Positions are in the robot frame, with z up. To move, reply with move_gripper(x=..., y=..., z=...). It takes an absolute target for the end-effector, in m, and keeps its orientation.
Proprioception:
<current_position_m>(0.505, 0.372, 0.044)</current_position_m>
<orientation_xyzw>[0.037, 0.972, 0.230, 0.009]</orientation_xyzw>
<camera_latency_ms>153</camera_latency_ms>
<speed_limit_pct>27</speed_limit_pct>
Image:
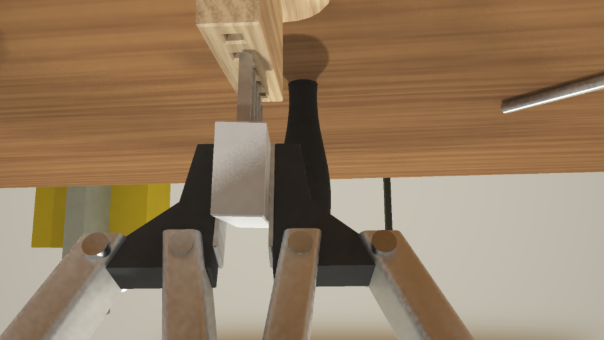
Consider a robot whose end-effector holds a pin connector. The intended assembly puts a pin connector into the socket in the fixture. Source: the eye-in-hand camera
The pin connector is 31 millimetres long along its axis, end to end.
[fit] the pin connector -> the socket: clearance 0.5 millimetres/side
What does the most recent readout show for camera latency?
153 ms
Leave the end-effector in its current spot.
move_gripper(x=0.505, y=0.372, z=0.044)
